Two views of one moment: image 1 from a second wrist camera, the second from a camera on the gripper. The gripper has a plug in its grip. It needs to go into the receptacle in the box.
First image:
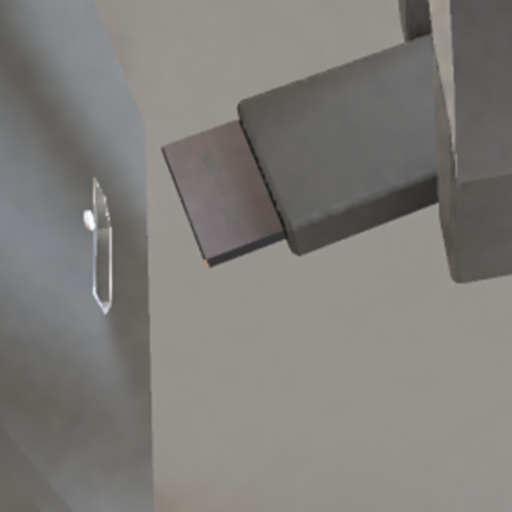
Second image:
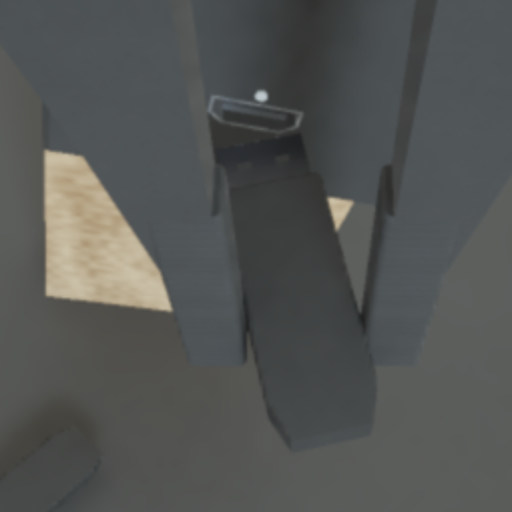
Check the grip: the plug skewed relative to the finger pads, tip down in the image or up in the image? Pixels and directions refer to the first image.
Down
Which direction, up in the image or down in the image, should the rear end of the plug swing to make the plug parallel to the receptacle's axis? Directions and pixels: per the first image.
Down
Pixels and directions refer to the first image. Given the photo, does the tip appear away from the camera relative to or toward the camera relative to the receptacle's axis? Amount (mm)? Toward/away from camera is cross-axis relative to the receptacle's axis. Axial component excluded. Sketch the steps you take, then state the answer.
The first image: tip at (184, 210), receptacle at (102, 250)
The second image: tip at (258, 148), receptacle at (254, 116)
Let g be the gap along the axis, d the offset away from the first image's camera, and s the offset downward in the first image
s ≈ -2.7 mm
In the first image it looks 9.0 mm out along the axis: 0.97 g + 0.23 d = 9.0
In the second image it looks 0.8 mm across the axis (right is positive): 0.45 d - 0.89 s = 0.8
Solving: g = 10.1 mm, d = -3.6 mm
Answer: Toward, 3.6 mm
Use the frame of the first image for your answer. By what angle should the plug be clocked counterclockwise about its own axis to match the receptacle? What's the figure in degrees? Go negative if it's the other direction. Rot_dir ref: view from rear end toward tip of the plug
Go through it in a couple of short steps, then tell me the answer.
Across its tip, its midline runs from (163, 155) to (206, 267)
Matched to the receptacle, that would run from (167, 164) to (203, 259)
So it's rolled about 16° counterclockwise
Answer: -16
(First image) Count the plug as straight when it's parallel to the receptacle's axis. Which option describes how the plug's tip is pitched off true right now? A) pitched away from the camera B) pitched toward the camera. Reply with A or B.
B
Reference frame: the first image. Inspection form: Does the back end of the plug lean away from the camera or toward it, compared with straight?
The back end leans 8° away from the camera.
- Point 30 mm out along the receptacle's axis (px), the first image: (372, 202)
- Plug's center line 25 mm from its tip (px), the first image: (400, 131)
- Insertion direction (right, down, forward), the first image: [-0.98, 0.17, -0.07]
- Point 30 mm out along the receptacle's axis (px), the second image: (250, 268)
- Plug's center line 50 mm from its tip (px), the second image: (331, 436)
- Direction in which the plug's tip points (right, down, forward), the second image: [-0.23, -0.93, 0.29]
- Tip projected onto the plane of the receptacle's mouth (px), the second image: (259, 98)
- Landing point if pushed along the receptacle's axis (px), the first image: (90, 227)
